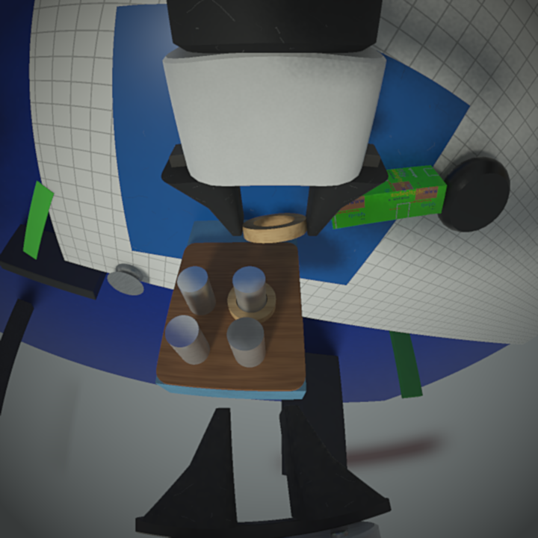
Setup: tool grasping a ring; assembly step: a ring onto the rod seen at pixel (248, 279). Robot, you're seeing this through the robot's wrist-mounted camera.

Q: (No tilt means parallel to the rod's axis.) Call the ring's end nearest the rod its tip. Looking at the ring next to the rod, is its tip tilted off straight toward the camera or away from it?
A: Its tip is tilted off toward the camera.

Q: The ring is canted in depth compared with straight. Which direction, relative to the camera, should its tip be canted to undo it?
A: Away from the camera

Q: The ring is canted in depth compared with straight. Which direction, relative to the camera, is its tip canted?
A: Toward the camera

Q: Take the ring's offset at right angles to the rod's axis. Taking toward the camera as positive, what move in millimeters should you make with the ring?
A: 4.1 mm

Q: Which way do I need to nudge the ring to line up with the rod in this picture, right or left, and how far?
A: Left, 16.9 mm

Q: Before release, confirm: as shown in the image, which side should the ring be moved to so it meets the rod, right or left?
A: Left

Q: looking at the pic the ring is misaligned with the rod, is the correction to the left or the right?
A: to the left

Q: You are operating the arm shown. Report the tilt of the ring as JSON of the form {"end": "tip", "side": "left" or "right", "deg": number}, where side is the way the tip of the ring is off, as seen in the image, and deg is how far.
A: {"end": "tip", "side": "right", "deg": 4}

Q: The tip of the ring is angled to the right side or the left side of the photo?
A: It is angled to the right side.
